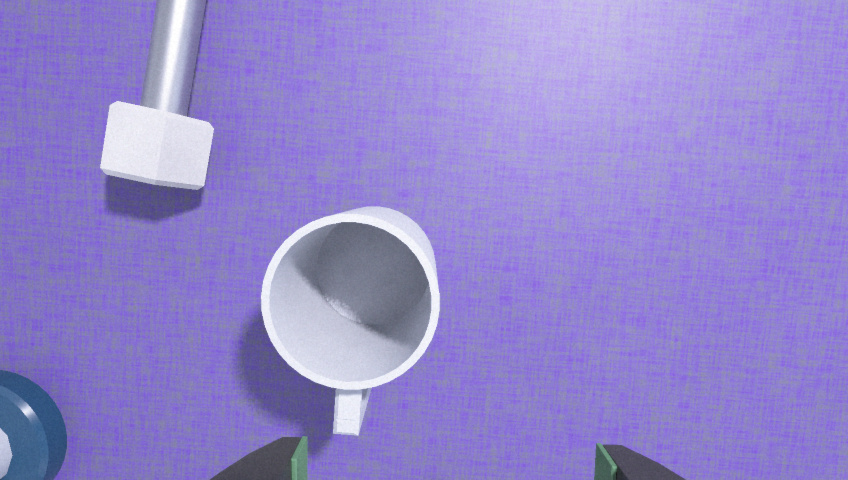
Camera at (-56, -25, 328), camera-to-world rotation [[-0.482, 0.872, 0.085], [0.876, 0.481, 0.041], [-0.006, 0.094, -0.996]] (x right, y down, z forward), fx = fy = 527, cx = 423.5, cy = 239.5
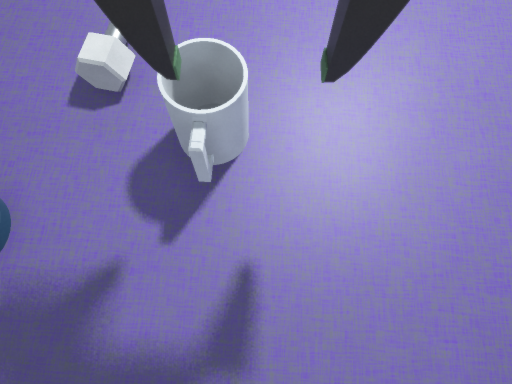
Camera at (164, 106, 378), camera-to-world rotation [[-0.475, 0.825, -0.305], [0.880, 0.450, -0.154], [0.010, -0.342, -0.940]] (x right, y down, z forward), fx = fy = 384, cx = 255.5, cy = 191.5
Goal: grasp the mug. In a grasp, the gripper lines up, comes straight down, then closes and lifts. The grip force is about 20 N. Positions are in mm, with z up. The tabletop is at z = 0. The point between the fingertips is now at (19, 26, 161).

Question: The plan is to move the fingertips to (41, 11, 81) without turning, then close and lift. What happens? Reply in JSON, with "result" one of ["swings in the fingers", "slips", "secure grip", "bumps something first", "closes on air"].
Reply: {"result": "secure grip"}
